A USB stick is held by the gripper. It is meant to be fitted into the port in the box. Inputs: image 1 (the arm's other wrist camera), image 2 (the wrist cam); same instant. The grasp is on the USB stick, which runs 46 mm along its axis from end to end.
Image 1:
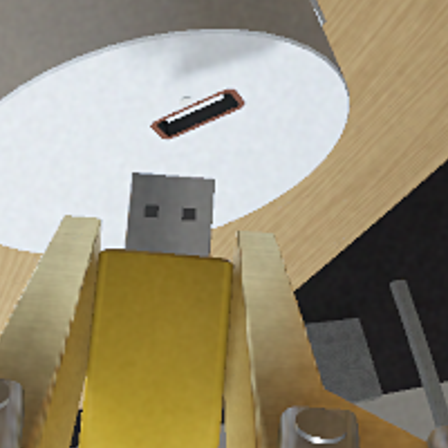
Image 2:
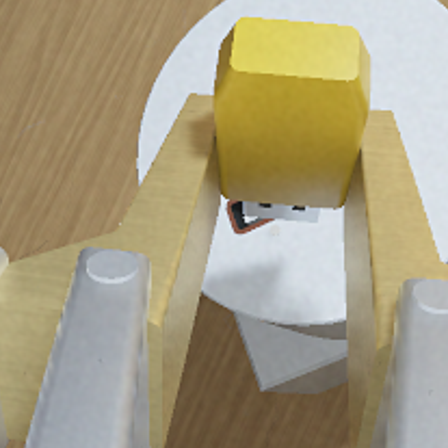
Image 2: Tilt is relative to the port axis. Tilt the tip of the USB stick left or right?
Right
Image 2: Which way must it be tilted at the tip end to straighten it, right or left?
right
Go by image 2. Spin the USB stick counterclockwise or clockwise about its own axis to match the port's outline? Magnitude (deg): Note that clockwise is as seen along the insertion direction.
Counterclockwise, 24 degrees
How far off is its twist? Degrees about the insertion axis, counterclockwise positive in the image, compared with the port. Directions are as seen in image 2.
-24
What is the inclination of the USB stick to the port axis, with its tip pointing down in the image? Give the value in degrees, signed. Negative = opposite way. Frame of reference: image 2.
9
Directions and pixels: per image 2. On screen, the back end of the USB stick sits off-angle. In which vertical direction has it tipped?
Up
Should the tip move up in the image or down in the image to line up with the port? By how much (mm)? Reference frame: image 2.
Up, 4.2 mm
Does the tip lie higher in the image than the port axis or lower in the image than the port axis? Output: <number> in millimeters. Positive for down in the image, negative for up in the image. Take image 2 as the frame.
4.2
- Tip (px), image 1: (173, 178)
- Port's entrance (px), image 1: (198, 114)
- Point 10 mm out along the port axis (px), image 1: (215, 169)
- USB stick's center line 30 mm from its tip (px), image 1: (154, 387)
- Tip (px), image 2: (281, 207)
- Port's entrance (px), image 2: (265, 203)
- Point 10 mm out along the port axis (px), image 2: (246, 189)
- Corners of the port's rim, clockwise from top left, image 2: (229, 205), (291, 176), (302, 201), (238, 230)
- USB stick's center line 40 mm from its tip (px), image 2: (293, 74)
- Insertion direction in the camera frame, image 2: [0.34, 0.30, 0.89]
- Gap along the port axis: 12.0 mm
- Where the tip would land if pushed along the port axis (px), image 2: (301, 223)
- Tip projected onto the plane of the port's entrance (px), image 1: (153, 110)
